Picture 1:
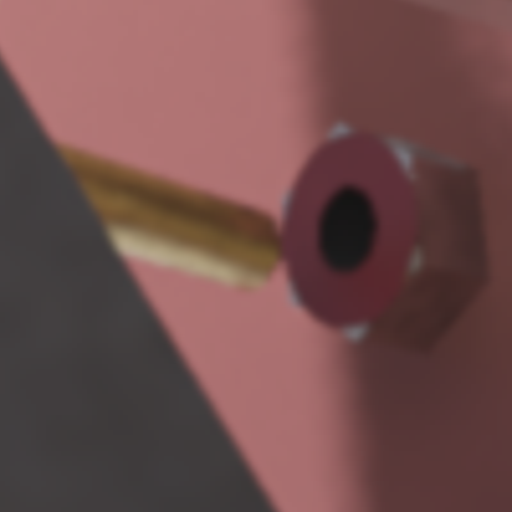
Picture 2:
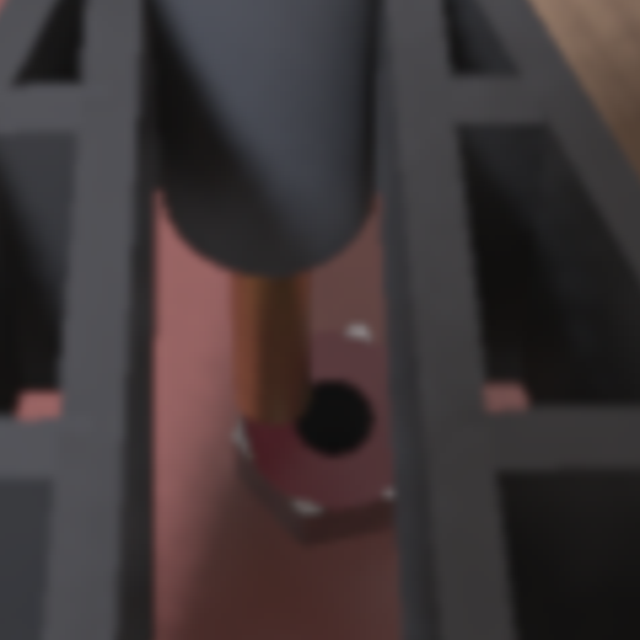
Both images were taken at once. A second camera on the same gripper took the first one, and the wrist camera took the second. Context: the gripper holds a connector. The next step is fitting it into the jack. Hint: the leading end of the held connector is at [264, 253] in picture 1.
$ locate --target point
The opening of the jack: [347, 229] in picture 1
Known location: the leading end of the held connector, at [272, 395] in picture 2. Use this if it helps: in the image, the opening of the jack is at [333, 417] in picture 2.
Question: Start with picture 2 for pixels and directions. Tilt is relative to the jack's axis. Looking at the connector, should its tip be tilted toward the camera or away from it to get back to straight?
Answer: away
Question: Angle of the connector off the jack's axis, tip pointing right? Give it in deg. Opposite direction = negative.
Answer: 0.6
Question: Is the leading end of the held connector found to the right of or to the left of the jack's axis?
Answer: left
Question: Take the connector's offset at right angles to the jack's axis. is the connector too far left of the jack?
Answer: yes
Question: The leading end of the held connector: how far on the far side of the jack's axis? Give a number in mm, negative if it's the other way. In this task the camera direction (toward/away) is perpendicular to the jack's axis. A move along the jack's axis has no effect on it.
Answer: -0.1
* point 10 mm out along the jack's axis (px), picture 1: [182, 192]
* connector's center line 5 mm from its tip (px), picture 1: [179, 225]
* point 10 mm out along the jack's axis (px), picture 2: [336, 330]
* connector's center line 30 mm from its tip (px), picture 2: [264, 19]
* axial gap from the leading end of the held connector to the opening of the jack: 2.7 mm
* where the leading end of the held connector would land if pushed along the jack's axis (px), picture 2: [272, 418]
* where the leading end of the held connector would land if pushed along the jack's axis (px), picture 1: [308, 262]
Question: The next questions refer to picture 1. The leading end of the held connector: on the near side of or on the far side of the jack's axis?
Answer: far side
